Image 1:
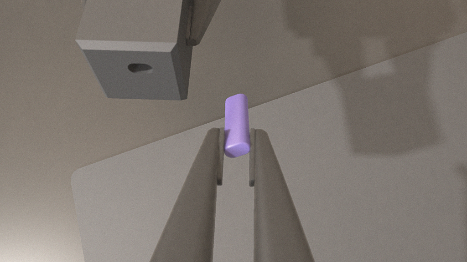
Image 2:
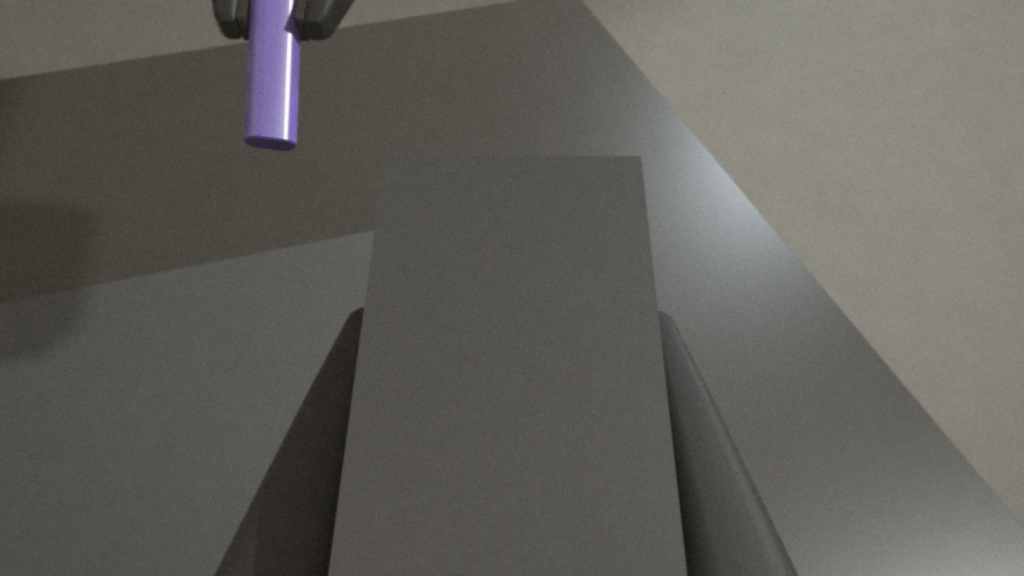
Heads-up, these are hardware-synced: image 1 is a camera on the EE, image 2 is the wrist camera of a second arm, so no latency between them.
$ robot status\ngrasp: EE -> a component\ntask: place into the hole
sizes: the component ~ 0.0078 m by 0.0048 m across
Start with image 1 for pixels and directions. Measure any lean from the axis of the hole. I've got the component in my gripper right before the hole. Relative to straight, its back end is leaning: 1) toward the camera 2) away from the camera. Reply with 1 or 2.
1
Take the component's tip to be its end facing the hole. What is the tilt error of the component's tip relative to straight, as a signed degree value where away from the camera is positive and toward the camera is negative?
+23.7°
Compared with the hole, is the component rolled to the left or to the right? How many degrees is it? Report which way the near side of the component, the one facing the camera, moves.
Left, 24.0 deg
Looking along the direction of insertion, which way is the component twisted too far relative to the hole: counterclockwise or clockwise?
counterclockwise
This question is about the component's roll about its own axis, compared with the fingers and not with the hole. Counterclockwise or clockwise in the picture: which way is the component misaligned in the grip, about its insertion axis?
counterclockwise
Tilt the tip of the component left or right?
Left
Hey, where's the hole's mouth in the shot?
(140, 68)
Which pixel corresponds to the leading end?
(236, 100)
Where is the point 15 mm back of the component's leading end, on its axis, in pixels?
(236, 127)
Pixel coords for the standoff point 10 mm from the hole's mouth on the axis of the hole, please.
(135, 92)
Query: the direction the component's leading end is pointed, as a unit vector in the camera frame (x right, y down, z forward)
[0.00, -0.62, 0.78]
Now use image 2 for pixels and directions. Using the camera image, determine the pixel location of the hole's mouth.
(493, 201)
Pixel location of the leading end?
(270, 144)
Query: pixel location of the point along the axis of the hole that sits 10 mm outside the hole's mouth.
(495, 151)
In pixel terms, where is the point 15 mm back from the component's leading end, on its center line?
(274, 53)
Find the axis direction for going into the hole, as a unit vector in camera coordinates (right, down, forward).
[-0.01, 0.82, -0.58]
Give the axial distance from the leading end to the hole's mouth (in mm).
11.6 mm
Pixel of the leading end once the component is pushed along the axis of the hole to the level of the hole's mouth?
(256, 202)
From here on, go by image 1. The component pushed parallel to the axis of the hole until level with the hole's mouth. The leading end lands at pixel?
(237, 72)
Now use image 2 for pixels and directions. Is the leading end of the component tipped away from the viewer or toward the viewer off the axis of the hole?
Away
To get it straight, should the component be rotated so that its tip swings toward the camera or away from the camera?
Toward the camera
